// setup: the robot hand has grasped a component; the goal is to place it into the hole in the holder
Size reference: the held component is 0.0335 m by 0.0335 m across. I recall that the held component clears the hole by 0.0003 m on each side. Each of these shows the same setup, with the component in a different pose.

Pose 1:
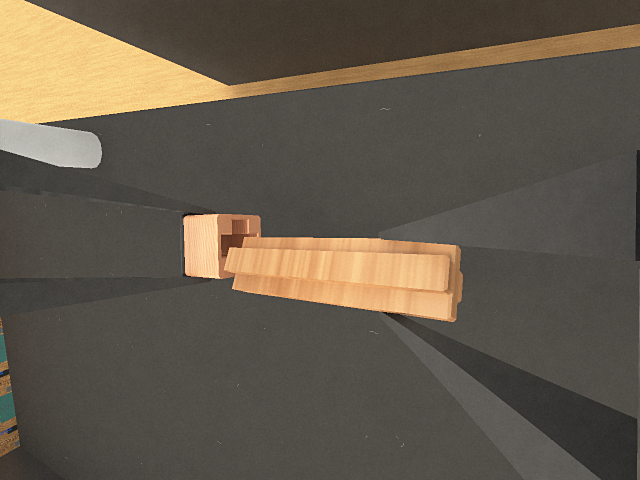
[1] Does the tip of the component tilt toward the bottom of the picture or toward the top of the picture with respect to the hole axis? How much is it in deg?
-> Up, 1°
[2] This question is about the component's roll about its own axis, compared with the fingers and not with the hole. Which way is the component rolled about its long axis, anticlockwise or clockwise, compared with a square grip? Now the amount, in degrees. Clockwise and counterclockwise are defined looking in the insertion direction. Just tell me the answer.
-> Clockwise, 19°
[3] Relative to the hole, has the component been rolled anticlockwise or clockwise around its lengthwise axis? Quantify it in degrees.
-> Clockwise, 19°
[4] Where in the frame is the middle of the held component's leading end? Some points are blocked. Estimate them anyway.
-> (244, 264)
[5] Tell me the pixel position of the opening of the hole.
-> (241, 245)
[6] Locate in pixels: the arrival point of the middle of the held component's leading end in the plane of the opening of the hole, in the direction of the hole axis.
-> (235, 264)
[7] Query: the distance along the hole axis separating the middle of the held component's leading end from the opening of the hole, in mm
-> 8.0 mm

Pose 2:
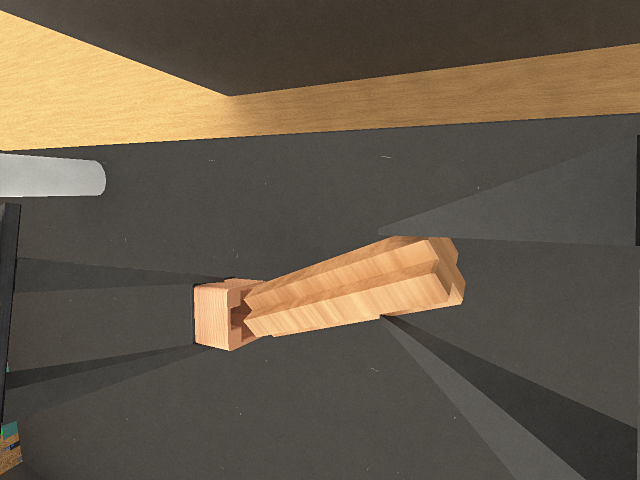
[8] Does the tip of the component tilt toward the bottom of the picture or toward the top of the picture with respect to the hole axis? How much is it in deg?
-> Down, 13°
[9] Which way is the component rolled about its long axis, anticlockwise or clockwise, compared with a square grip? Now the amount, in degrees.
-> Anticlockwise, 31°
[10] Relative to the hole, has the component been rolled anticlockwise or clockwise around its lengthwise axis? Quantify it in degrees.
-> Anticlockwise, 29°
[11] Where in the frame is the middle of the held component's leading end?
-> (263, 311)
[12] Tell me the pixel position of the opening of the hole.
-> (249, 313)
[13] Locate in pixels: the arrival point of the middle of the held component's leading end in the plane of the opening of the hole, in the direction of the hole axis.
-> (246, 309)
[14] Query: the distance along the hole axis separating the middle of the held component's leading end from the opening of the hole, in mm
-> 14.9 mm

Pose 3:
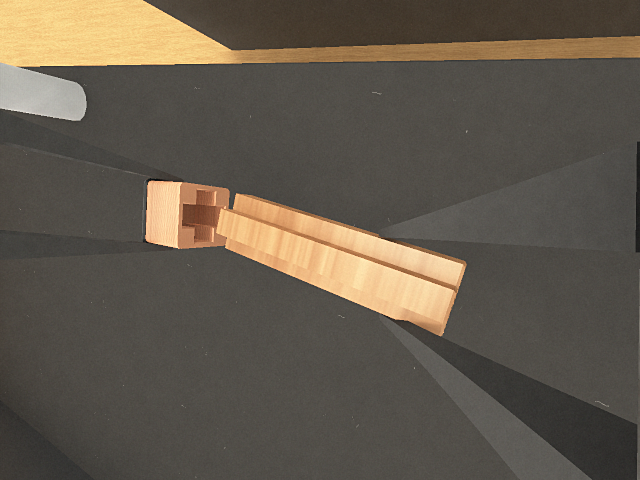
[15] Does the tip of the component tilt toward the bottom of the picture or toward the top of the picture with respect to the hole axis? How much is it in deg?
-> Up, 10°
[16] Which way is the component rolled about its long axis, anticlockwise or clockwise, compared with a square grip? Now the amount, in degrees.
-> 0°
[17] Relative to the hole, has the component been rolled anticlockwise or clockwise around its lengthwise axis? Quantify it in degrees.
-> 0°
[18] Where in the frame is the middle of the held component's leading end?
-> (237, 220)
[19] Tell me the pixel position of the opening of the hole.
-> (205, 216)
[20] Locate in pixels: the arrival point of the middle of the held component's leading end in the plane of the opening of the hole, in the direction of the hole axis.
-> (202, 216)
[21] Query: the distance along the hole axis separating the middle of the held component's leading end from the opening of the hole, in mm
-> 30.7 mm

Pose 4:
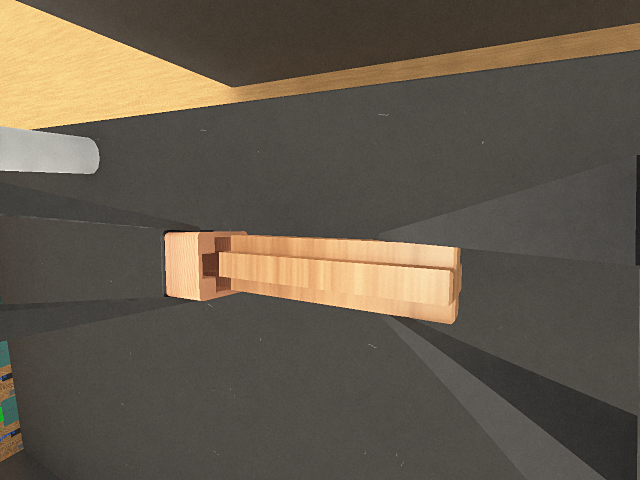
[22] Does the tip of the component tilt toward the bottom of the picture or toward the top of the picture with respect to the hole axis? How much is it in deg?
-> Up, 2°
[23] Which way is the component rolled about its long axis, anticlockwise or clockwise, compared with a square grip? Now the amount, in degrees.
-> 0°
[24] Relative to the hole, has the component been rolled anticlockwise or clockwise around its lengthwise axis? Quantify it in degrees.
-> 0°
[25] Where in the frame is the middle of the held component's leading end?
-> (237, 261)
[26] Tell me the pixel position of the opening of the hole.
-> (225, 263)
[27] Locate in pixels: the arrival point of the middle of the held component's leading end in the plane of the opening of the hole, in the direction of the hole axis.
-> (228, 260)
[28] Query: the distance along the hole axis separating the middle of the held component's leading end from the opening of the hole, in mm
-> 8.3 mm

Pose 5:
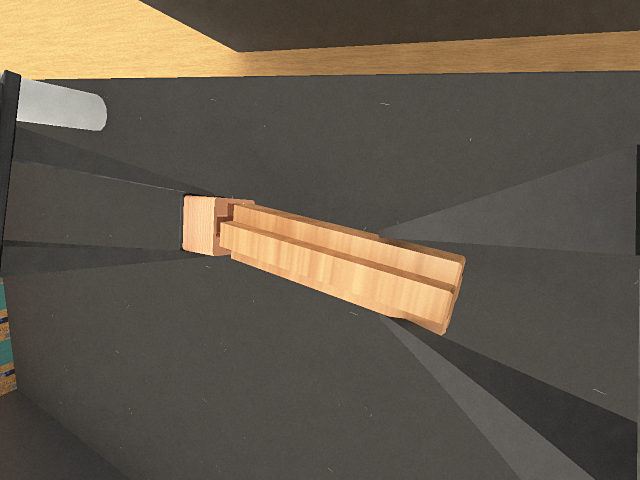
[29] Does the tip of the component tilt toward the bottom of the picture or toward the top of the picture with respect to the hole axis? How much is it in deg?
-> Up, 7°
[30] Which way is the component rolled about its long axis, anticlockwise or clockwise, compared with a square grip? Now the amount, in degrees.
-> Anticlockwise, 7°
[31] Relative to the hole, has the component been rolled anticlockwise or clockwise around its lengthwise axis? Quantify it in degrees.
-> Anticlockwise, 6°
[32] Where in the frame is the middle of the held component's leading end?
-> (239, 230)
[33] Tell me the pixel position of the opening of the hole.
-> (235, 226)
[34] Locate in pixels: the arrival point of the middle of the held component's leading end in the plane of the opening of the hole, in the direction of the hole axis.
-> (206, 225)
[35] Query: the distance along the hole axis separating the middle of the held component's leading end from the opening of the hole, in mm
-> 30.0 mm

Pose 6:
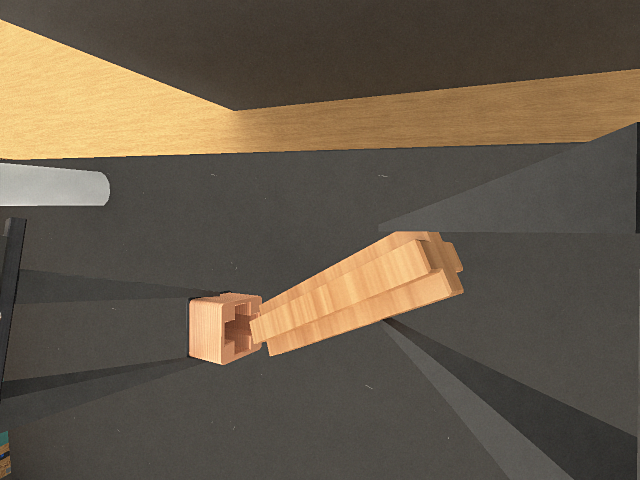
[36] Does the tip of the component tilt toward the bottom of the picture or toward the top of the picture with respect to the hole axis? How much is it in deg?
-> Down, 19°
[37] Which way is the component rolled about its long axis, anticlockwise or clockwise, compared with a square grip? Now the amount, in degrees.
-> Clockwise, 5°
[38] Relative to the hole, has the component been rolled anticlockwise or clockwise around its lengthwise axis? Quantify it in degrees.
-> Clockwise, 5°
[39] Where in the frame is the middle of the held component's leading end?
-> (271, 329)
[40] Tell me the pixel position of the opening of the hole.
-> (243, 328)
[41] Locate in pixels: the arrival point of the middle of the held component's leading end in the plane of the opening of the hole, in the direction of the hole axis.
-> (242, 324)
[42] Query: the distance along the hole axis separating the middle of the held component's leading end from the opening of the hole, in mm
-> 26.4 mm
